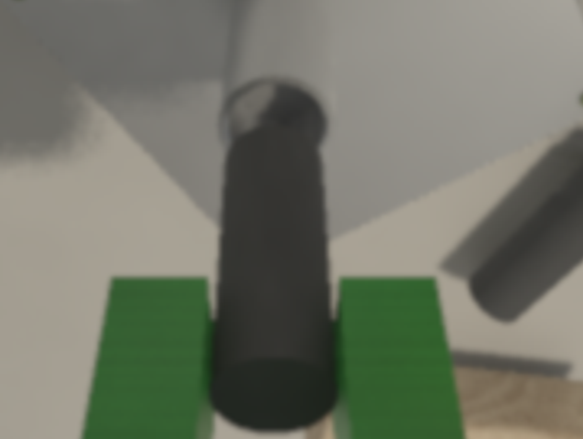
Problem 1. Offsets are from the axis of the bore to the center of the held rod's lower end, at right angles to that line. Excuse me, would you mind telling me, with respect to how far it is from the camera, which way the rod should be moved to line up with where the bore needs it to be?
Nearer the camera
